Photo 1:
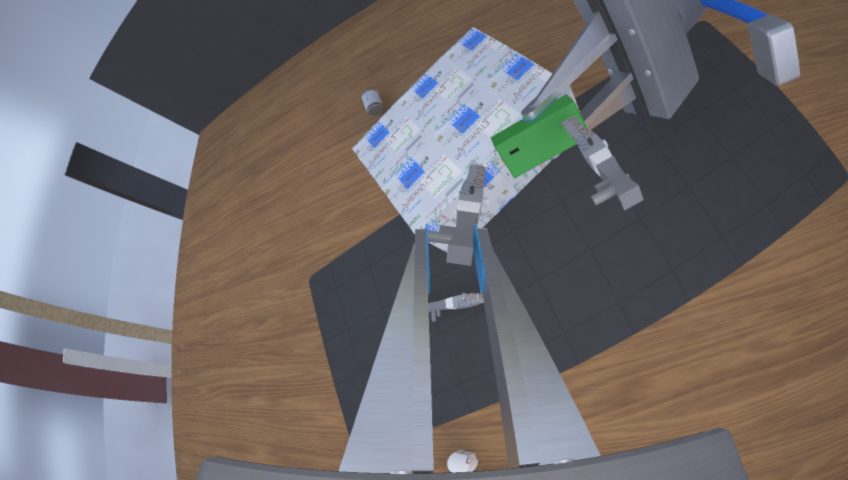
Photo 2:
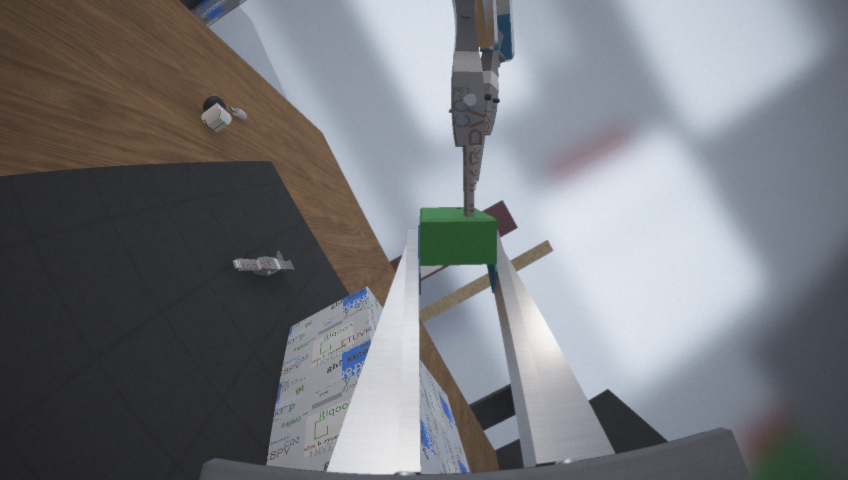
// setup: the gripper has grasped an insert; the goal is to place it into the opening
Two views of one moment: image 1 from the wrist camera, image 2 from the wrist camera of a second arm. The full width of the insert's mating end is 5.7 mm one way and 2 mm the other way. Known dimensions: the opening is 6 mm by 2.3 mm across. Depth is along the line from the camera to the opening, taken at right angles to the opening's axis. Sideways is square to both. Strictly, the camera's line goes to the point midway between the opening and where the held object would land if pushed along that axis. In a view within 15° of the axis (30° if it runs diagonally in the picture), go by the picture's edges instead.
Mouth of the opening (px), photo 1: (514, 151)
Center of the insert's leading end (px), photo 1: (478, 164)
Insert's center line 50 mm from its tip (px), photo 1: (470, 205)
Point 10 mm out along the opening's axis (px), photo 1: (518, 158)
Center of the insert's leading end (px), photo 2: (471, 189)
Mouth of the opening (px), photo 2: (458, 208)
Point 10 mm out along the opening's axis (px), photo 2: (458, 186)
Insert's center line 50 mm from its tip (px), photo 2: (484, 97)
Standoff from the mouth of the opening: 8 mm
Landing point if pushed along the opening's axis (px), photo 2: (471, 204)
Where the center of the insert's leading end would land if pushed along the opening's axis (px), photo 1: (476, 158)

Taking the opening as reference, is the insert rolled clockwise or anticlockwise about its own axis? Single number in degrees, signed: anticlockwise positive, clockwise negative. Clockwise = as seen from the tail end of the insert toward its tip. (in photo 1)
-36

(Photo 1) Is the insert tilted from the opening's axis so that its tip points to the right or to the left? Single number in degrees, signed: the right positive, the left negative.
9

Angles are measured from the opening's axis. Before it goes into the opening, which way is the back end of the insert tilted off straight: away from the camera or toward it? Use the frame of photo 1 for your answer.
The back end is tilted 9° toward the camera.

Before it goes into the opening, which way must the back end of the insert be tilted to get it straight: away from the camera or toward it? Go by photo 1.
The back end must be tilted 9° away from the camera.
